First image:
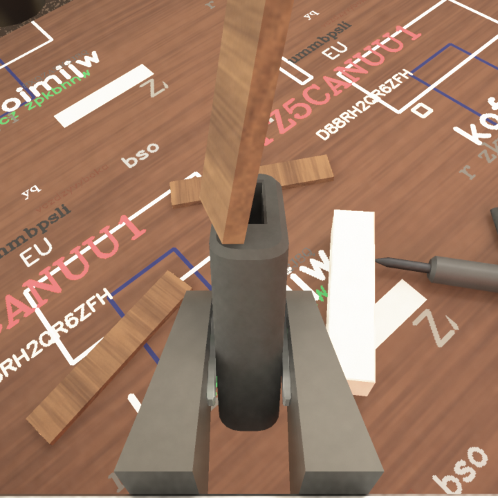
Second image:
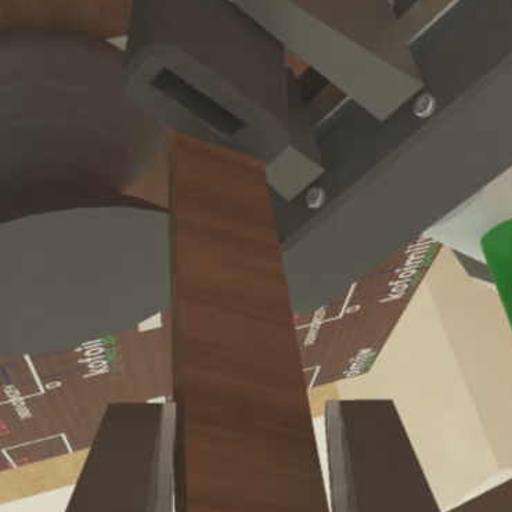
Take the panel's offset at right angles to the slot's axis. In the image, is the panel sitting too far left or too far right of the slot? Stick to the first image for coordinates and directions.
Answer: Left

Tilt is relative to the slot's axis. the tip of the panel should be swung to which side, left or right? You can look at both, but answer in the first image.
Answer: right

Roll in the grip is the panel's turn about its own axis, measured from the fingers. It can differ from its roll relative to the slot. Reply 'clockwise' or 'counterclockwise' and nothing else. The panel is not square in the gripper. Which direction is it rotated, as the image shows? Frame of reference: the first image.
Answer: clockwise

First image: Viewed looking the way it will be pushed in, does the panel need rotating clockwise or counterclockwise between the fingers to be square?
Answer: counterclockwise

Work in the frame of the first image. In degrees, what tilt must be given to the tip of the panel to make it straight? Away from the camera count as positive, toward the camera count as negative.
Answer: +3°

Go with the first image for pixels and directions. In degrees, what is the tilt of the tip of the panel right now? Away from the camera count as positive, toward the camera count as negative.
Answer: -3°

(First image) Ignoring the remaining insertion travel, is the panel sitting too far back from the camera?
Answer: No.

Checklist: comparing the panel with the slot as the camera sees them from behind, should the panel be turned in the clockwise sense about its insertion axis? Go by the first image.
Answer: Yes
